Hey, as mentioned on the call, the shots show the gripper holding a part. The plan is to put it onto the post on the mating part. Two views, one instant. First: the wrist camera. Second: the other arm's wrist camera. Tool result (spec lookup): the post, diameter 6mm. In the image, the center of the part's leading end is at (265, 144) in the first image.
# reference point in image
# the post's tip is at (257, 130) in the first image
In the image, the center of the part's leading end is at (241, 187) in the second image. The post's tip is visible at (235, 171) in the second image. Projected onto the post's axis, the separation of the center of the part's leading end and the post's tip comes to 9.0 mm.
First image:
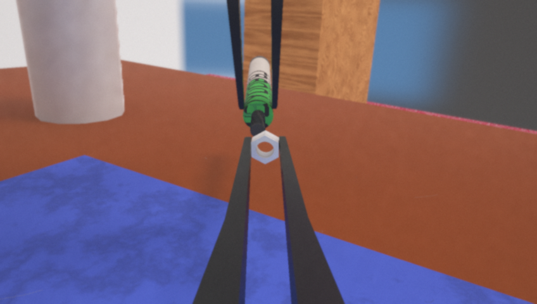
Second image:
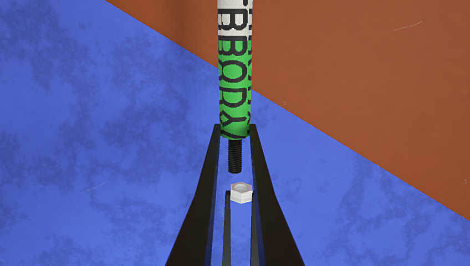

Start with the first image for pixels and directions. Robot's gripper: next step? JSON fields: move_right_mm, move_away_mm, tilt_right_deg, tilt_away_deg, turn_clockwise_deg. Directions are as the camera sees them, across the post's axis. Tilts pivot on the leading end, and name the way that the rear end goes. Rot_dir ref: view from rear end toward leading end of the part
{"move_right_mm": -3.0, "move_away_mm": -1.8, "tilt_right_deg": 4, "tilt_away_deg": 0, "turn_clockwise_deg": 0}
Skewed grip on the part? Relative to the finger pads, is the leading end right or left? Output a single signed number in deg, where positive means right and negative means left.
4
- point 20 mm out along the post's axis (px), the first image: (257, 152)
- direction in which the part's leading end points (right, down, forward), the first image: [0.05, -0.41, 0.91]
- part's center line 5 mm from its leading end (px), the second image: (240, 197)
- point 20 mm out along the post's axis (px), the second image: (235, 210)
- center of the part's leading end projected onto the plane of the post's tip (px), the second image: (241, 169)
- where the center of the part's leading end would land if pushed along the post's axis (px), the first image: (265, 135)
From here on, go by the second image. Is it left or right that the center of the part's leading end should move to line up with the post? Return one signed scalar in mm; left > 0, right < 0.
2.9
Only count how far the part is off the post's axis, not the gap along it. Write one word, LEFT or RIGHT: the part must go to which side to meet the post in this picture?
LEFT
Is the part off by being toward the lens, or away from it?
Away from the lens, 1.9 mm.
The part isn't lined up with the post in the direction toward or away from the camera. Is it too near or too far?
Too far
